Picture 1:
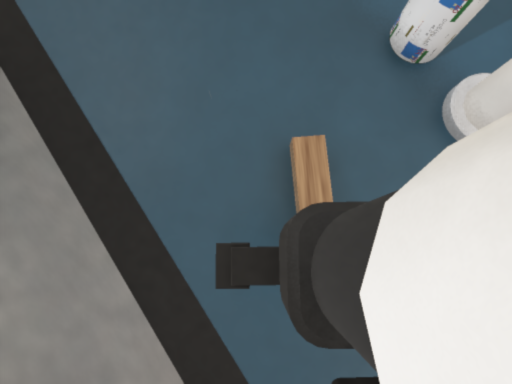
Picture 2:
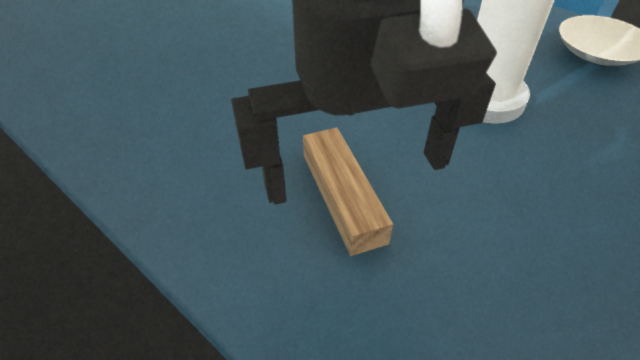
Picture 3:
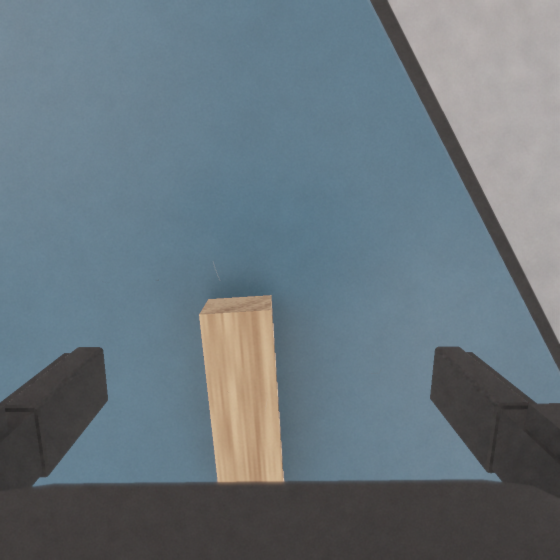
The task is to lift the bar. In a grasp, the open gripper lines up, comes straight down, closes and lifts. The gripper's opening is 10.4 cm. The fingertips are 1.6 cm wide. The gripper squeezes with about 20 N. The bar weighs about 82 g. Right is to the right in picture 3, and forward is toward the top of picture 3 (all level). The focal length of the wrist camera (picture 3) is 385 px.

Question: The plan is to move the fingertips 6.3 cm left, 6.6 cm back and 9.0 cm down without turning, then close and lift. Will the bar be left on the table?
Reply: Yes

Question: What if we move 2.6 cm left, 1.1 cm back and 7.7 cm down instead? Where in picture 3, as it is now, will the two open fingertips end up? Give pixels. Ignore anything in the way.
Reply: (121, 326) and (321, 325)

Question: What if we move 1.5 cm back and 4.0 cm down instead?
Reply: (148, 363) and (391, 363)
